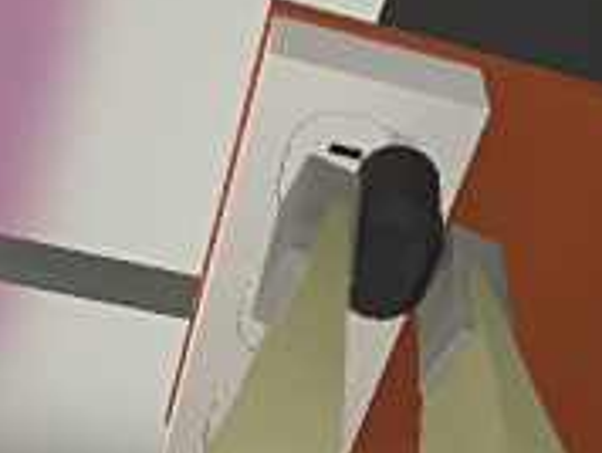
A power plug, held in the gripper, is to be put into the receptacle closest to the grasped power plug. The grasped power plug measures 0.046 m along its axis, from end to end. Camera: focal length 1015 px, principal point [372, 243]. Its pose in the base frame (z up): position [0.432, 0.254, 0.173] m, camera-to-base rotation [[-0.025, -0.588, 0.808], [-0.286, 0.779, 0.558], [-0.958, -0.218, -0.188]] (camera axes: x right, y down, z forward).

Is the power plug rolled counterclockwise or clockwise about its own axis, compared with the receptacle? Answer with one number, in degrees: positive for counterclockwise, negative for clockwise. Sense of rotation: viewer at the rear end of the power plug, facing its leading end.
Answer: -3
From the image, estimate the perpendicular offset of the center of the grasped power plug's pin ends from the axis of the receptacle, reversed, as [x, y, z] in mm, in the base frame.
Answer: [0.0, 10.1, 9.1]
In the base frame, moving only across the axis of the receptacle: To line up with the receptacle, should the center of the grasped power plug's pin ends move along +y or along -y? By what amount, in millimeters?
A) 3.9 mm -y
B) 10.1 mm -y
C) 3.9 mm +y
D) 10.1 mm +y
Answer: D
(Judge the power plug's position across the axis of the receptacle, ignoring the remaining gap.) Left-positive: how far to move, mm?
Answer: 11.8 mm
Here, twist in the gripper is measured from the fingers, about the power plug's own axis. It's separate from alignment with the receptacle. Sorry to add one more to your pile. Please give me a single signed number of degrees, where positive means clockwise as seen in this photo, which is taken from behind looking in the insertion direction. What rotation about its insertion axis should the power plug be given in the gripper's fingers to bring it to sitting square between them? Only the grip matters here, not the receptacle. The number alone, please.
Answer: 9
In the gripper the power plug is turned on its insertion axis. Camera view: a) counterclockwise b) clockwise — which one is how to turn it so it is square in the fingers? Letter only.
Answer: b
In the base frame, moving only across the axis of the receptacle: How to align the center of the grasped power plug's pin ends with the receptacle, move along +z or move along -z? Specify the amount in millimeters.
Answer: 9.1 mm +z
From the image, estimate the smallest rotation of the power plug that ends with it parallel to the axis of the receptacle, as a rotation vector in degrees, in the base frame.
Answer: [0, -5, -6]
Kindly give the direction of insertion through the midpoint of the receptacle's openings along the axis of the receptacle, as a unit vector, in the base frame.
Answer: [1.00, 0.00, 0.00]
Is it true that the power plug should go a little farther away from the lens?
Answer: Yes
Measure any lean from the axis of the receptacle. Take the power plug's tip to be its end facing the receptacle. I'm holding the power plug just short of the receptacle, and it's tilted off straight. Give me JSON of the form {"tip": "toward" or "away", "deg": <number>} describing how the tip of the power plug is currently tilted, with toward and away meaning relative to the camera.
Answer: {"tip": "away", "deg": 8}
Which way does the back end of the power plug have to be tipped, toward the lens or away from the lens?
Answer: Away from the lens
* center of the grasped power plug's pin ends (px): [391, 162]
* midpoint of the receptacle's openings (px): [338, 175]
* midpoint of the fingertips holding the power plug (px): [390, 229]
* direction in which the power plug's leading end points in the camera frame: [0.03, -0.47, 0.88]
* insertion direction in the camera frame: [-0.03, -0.59, 0.81]
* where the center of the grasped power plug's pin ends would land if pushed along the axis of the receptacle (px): [390, 147]
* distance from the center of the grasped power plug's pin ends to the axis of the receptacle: 13.6 mm
